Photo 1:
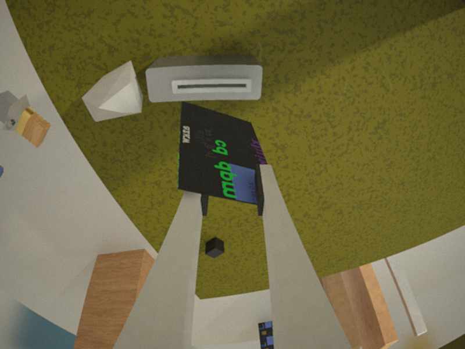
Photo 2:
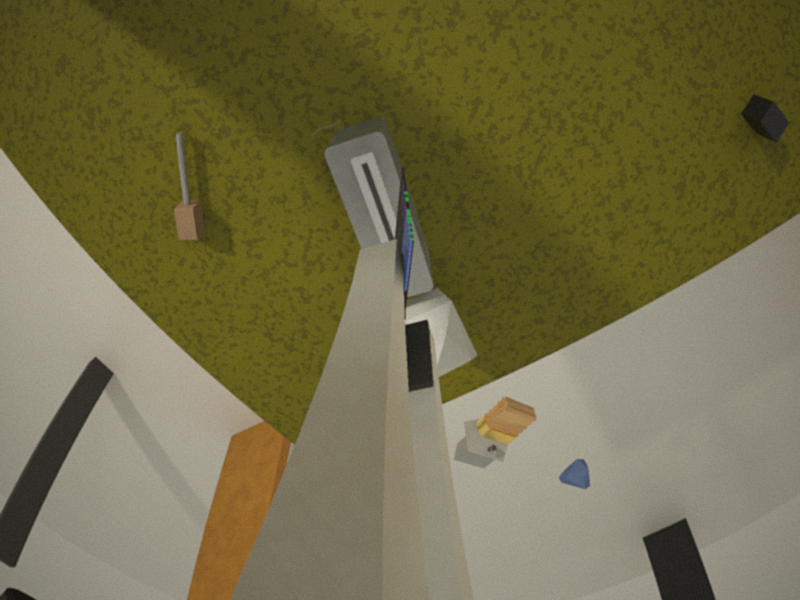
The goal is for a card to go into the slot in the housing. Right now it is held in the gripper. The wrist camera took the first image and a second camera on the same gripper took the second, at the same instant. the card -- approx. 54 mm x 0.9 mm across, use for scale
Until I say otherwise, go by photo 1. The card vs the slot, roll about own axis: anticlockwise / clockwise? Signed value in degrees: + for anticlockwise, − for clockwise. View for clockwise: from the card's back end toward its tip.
-23
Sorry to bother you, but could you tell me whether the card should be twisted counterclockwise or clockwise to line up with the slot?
Counterclockwise
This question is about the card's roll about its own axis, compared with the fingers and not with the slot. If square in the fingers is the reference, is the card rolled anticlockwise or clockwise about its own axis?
clockwise
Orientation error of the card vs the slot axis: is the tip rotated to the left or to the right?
left
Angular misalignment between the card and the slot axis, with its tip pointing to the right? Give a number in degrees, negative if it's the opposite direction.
-5
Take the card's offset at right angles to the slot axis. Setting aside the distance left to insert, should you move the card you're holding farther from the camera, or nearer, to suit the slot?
Nearer
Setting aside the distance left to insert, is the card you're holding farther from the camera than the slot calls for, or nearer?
Farther
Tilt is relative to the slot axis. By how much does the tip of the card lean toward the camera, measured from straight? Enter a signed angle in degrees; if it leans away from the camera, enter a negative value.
2°
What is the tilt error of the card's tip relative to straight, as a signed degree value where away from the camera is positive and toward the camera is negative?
-2°
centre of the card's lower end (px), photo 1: (217, 112)
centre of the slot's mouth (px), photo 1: (211, 86)
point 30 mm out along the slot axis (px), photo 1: (210, 99)
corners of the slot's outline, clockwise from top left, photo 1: (177, 85), (246, 84), (246, 87), (177, 88)
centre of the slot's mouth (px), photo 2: (382, 214)
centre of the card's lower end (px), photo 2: (396, 227)
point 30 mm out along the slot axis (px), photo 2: (380, 241)
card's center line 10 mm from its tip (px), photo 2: (396, 235)
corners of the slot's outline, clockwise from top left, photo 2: (361, 165), (367, 163), (401, 259), (395, 261)
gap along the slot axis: 31.2 mm
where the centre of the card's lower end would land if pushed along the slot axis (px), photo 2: (396, 201)
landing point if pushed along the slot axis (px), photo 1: (217, 96)
